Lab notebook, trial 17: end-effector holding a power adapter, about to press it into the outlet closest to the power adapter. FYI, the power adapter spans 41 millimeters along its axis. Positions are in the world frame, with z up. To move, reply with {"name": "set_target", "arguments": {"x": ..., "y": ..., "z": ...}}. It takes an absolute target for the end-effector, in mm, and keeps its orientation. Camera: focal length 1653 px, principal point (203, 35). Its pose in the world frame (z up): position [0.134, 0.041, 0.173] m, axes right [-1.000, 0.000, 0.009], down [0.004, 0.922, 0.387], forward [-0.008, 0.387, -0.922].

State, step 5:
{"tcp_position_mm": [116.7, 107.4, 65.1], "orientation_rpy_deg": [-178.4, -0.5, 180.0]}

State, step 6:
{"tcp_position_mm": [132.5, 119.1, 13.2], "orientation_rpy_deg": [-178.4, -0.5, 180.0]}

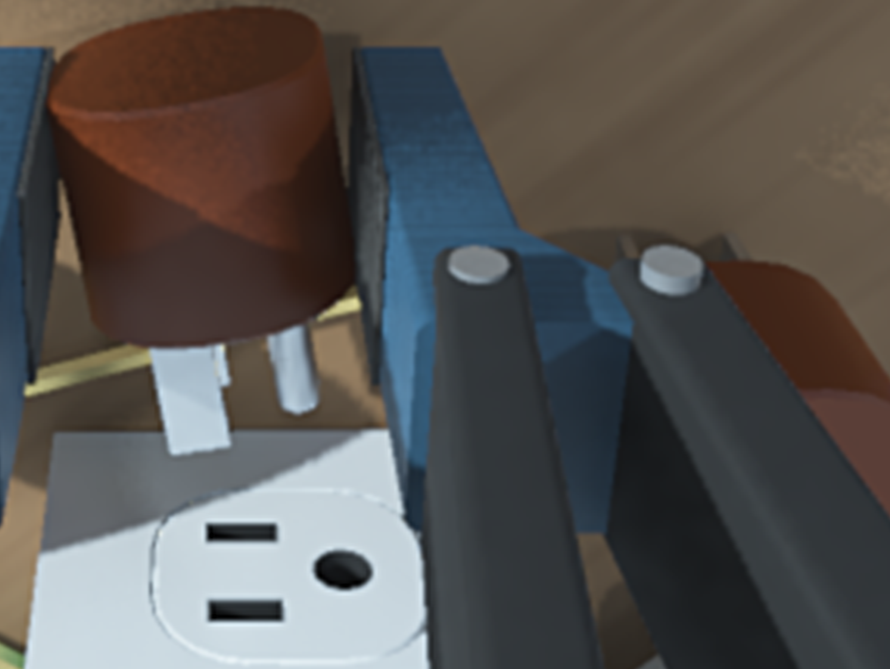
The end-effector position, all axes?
[132.5, 119.1, 13.2]
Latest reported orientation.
[-178.4, -0.5, 180.0]
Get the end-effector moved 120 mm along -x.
{"name": "set_target", "arguments": {"x": 12.5, "y": 119.1, "z": 13.2}}
